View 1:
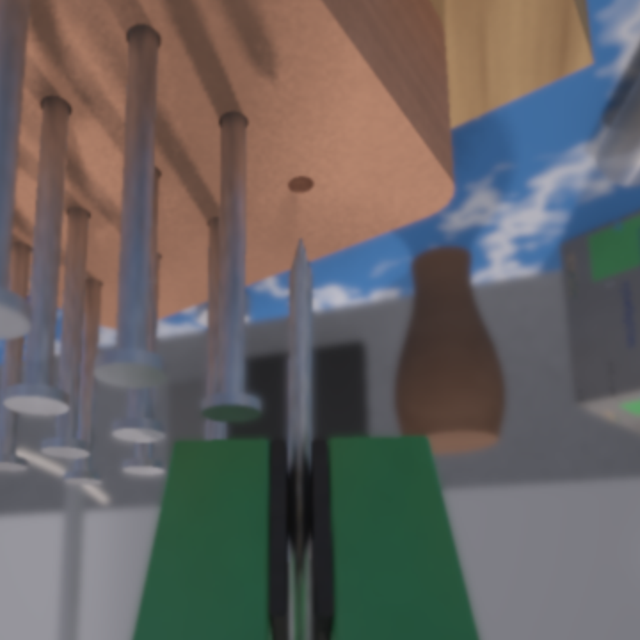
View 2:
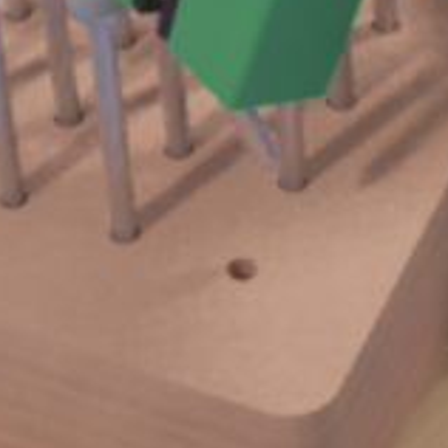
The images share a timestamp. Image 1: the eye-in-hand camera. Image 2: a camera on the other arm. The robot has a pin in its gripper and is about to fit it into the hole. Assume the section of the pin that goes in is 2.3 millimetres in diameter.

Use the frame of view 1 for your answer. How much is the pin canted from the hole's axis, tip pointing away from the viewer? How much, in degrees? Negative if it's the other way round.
-17.7
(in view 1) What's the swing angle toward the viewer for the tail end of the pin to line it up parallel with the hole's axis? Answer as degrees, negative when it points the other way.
17.7
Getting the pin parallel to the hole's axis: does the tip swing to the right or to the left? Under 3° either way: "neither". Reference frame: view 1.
neither
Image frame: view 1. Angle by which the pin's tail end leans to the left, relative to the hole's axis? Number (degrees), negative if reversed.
1.1
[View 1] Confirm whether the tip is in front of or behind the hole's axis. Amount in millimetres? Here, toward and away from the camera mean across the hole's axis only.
4.2 mm in front
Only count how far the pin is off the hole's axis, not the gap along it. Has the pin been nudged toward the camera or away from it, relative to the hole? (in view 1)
Toward it
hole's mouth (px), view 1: (300, 184)
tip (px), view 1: (300, 239)
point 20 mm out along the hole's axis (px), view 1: (303, 365)
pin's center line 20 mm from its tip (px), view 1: (299, 447)
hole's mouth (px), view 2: (242, 269)
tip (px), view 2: (277, 175)
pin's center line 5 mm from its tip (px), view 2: (258, 142)
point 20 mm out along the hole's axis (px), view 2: (228, 100)
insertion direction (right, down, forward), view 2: [0.12, 0.81, 0.57]
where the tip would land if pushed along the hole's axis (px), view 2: (282, 248)
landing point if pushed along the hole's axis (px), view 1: (299, 157)
